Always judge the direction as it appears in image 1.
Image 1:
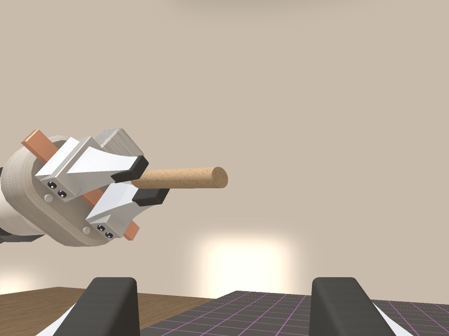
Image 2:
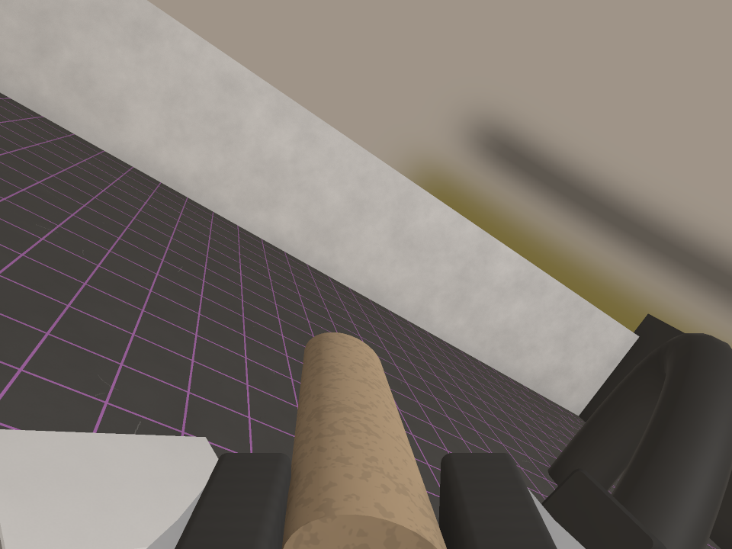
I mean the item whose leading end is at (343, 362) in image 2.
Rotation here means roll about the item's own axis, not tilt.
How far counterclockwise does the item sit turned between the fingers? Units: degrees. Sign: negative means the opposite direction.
28
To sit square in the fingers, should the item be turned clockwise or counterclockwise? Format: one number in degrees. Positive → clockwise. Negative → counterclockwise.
28
